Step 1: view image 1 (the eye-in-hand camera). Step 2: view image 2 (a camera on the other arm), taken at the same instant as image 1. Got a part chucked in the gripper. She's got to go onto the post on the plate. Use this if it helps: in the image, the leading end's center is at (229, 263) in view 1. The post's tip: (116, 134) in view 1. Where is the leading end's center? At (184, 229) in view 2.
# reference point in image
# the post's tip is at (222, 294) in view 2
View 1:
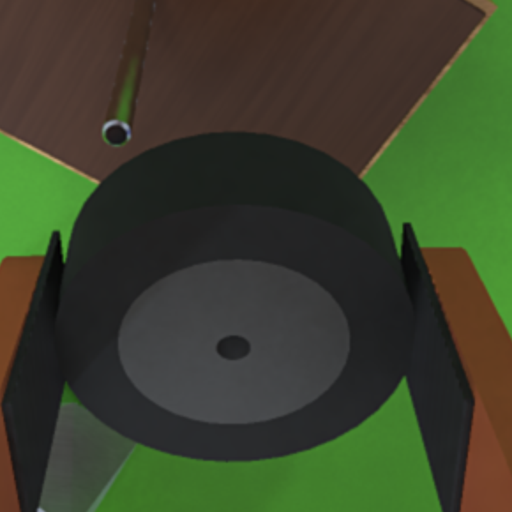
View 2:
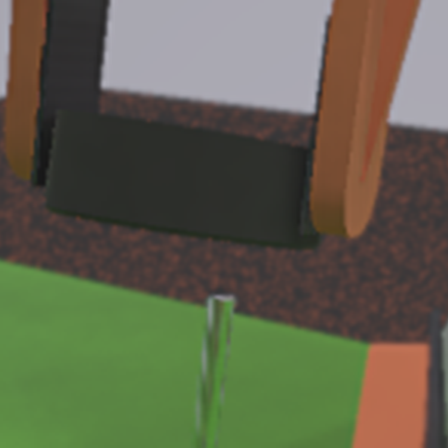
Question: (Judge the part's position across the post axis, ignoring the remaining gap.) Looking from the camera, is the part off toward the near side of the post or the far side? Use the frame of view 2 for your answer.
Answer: Far side

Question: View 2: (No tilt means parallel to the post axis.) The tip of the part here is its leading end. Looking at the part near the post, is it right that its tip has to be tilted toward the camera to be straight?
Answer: No

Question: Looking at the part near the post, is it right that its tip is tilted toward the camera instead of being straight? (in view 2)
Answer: Yes
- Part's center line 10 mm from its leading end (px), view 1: (232, 320)
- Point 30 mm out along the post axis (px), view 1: (85, 274)
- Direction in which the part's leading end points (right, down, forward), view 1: [0.02, -0.58, 0.82]
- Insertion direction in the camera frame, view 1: [0.05, -0.47, 0.88]
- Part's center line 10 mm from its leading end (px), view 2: (194, 162)
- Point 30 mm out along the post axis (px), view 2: (249, 68)
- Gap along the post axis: 5 mm
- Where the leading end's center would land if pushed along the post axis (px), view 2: (180, 260)
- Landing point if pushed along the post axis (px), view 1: (228, 243)

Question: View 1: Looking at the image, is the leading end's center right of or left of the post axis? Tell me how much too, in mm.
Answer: 15 mm right

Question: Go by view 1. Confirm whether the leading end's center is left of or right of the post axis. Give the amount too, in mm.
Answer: 15 mm right
